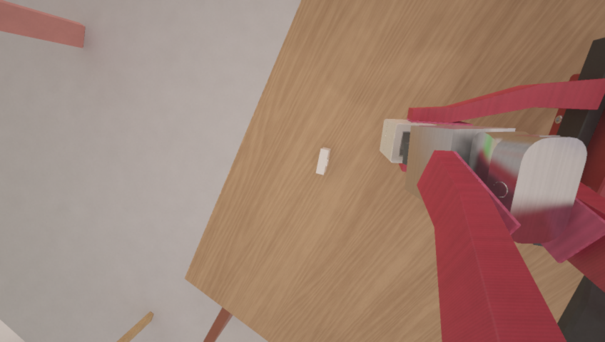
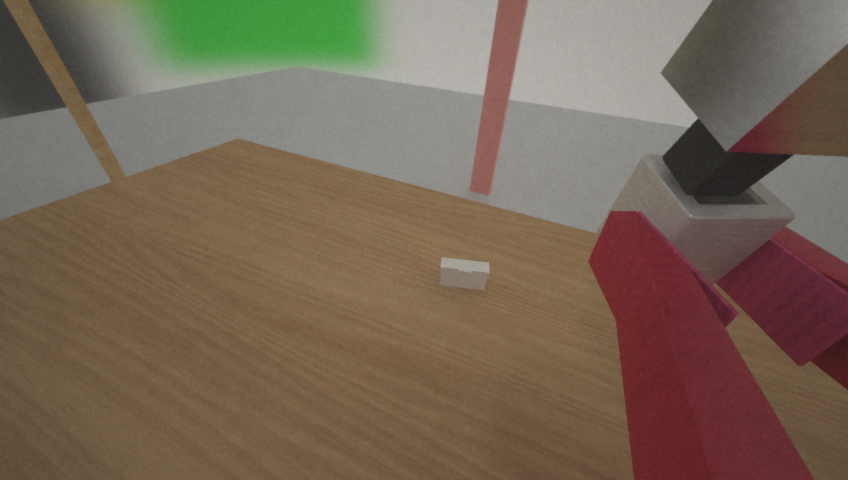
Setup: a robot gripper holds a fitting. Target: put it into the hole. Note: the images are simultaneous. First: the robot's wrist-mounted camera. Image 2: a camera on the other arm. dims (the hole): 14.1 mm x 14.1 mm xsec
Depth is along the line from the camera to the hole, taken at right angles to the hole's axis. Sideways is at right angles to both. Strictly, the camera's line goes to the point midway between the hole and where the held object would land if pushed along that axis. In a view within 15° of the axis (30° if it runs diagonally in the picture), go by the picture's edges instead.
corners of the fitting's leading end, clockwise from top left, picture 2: (662, 159), (705, 160), (733, 196), (686, 195)

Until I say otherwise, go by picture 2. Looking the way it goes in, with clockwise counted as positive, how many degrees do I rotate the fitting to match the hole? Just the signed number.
+2.9

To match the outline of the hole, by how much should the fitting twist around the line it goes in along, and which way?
Clockwise, 2.9°.
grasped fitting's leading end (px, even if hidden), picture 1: (412, 152)
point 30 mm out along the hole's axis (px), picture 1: (437, 157)
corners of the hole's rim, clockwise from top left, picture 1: (403, 132), (428, 133), (423, 156), (399, 155)
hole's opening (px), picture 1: (413, 144)
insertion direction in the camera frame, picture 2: [-0.01, 0.66, 0.75]

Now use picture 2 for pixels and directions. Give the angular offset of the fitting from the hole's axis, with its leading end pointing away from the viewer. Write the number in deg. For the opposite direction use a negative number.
+1.5
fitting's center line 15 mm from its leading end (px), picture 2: (757, 122)
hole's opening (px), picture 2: (712, 182)
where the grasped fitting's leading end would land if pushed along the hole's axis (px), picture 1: (412, 152)
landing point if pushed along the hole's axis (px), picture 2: (692, 181)

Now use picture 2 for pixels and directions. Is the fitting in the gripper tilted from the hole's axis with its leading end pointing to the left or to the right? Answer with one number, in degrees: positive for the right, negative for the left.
-8.9
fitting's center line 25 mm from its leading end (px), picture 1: (439, 160)
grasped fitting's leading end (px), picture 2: (696, 177)
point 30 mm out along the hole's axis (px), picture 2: (835, 40)
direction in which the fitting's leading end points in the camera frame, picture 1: [-0.04, -0.24, 0.97]

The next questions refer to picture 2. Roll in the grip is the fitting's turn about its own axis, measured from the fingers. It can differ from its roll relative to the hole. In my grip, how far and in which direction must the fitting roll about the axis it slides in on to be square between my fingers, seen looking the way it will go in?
3.0° clockwise

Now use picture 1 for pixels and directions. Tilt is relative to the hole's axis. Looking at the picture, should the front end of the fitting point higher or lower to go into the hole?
higher

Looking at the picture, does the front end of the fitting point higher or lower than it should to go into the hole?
lower
